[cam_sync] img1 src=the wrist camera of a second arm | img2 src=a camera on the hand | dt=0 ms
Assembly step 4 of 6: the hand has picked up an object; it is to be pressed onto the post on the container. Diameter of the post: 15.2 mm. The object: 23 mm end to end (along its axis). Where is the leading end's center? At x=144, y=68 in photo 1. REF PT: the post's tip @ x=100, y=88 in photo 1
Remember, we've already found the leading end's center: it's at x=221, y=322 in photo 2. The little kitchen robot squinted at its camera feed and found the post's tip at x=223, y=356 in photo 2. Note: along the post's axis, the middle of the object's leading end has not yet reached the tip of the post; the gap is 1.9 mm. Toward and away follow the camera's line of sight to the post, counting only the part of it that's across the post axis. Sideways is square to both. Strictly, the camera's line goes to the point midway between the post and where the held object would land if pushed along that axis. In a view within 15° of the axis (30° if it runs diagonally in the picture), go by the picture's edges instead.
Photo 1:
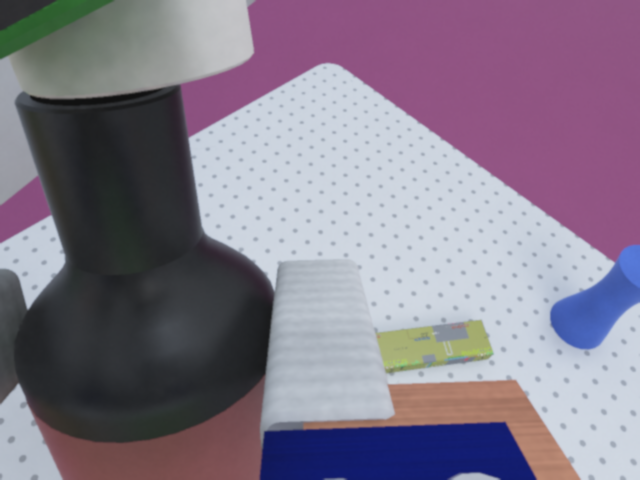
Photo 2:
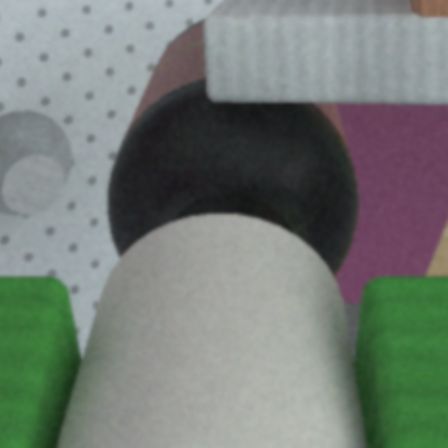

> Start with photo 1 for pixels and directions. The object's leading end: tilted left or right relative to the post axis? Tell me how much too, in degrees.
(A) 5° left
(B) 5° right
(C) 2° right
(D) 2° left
B
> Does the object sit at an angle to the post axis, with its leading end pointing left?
No
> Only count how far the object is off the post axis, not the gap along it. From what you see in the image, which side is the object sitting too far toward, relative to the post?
The right
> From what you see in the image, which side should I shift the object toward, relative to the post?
The left
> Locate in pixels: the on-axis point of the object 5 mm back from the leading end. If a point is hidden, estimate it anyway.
x=128, y=11
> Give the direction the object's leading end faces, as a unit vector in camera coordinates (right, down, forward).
[0.10, 0.85, 0.51]
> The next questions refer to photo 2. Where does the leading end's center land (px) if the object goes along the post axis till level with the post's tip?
x=222, y=309
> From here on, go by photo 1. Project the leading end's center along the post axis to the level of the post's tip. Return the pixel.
x=147, y=87
